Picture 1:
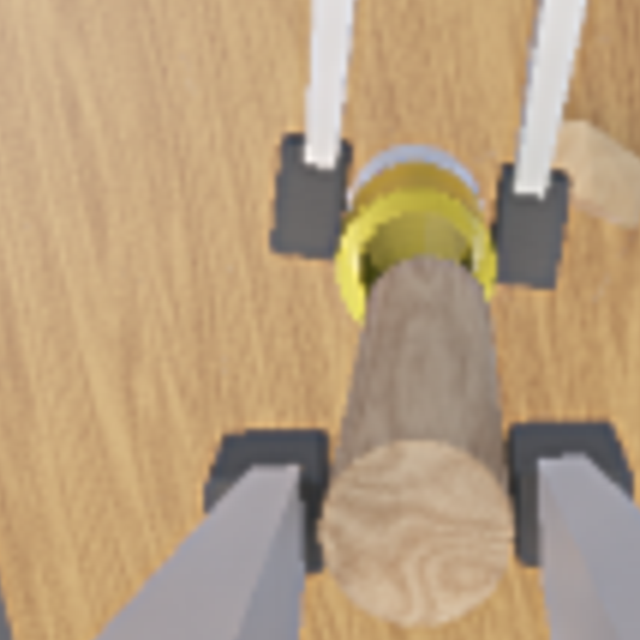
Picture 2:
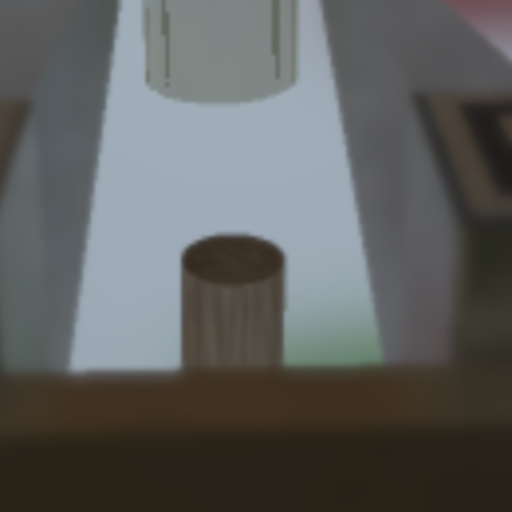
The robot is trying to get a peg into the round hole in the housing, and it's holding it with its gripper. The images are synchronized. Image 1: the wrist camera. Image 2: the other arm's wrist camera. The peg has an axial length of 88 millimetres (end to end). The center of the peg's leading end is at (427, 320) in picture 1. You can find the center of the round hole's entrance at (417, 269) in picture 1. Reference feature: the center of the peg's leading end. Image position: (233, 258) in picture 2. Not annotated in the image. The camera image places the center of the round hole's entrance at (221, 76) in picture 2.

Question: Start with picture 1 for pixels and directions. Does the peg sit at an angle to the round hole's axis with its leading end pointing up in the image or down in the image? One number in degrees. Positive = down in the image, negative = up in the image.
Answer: 0

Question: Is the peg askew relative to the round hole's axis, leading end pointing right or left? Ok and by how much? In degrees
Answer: 1 degree right

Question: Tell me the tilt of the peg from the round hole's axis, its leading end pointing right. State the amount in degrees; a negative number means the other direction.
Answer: 1

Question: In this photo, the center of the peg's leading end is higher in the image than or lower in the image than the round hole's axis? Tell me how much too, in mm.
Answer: 1.3 mm lower

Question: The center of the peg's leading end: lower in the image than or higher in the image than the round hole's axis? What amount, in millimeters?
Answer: 1.3 mm lower
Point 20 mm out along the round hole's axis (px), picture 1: (418, 296)
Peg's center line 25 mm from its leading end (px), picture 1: (425, 365)
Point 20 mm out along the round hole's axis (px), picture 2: (223, 203)
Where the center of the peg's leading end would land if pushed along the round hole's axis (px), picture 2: (230, 73)
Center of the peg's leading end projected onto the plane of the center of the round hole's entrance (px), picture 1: (425, 278)
